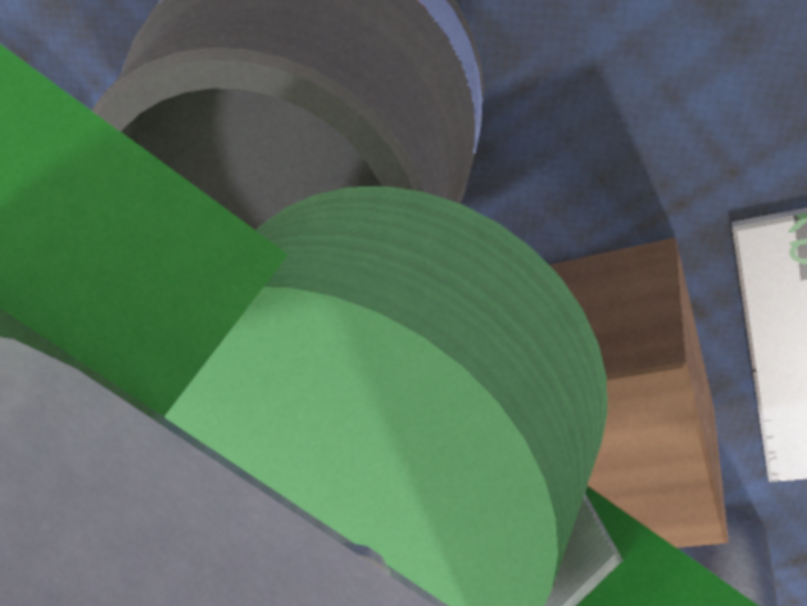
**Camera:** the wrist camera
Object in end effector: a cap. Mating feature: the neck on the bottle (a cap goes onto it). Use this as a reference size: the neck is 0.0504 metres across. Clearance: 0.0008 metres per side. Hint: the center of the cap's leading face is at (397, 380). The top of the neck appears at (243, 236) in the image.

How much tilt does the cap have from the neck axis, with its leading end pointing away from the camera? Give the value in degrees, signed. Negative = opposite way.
3

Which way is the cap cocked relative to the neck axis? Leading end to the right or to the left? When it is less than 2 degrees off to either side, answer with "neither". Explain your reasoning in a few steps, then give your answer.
Leading end at (397, 380)
20 mm back along its center line: (340, 464)
If it were straight, that would be at (371, 484)
The difference has a component of 35.8 px to the left
At about 8.29 px/mm, that's 35.8 / 8.29 = 4.3 mm
Its rear end leans asin(4.3 / 20) = 12° that way, so its leading end points to the right
Answer: Right

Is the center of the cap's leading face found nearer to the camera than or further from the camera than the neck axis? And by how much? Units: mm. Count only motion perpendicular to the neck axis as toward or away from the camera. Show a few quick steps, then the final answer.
Leading end at (397, 380), neck at (243, 236)
Gap along the axis ≈ 6.2 mm
Pushed straight on, it lands at (404, 352)
Its miss has a component of 53.9 px further from the camera
Scale that way ≈ 5.88 px/mm
Offset = 53.9 / 5.88 = 9.2 mm
Answer: Further, 9.2 mm

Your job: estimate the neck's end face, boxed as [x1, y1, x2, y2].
[73, 60, 422, 376]

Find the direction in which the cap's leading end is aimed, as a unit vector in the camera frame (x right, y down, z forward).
[0.43, -0.52, 0.74]

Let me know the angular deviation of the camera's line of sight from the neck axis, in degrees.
36 degrees

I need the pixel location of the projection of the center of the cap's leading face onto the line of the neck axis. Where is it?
(230, 261)

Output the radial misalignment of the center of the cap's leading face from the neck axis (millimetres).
27.7 mm
